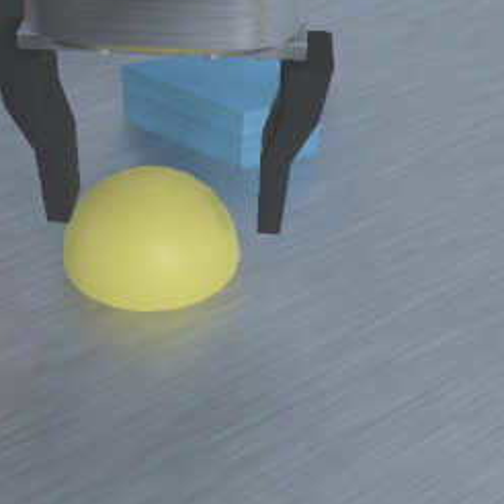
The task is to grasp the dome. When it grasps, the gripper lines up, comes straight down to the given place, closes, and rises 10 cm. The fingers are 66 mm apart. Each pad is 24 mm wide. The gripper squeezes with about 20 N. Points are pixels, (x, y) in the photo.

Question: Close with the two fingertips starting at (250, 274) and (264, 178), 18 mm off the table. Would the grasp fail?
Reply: Yes.
